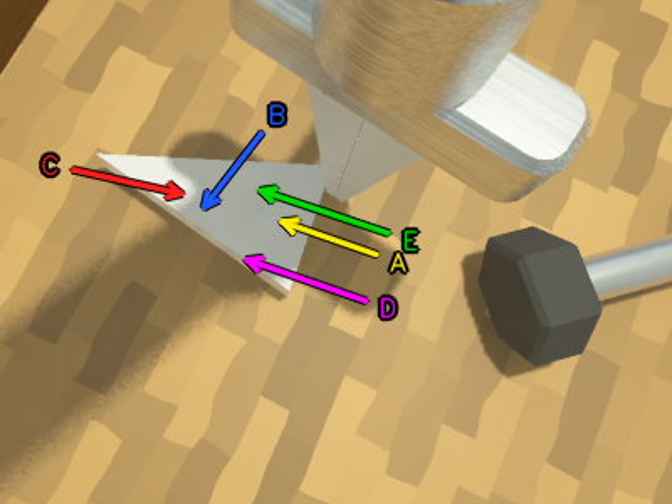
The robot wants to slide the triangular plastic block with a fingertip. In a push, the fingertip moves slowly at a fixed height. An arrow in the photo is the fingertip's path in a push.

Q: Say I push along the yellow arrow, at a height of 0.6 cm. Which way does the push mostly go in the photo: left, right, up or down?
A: left

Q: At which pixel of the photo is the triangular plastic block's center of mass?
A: (238, 207)

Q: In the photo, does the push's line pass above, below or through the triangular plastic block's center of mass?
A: Through it

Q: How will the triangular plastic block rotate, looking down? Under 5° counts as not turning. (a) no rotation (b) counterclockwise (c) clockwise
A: a
